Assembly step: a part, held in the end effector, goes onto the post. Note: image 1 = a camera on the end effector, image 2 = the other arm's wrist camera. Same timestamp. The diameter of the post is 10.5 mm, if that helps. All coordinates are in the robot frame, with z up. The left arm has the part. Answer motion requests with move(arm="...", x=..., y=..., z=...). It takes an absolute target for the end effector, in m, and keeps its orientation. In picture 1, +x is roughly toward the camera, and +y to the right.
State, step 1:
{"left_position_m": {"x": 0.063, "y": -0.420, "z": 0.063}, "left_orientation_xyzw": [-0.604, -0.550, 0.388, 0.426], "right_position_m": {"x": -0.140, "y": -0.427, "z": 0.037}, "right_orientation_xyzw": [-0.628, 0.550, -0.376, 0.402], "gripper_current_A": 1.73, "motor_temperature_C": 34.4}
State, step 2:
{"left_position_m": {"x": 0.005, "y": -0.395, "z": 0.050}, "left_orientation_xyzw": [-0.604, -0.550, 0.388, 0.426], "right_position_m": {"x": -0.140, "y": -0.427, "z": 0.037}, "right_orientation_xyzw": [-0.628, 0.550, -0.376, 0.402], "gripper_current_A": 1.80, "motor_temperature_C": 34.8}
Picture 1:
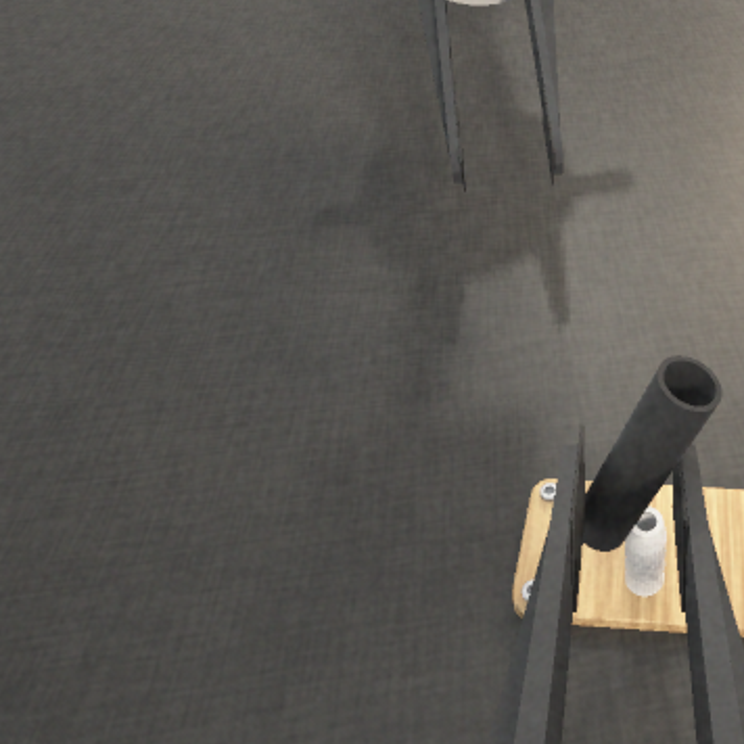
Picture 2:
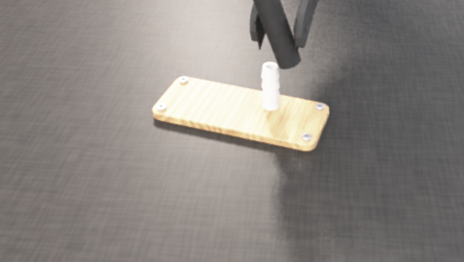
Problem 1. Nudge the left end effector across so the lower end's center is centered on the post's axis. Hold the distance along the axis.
move(arm="left", x=0.004, y=-0.384, z=0.050)

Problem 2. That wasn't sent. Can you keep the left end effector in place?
move(arm="left", x=0.005, y=-0.395, z=0.050)
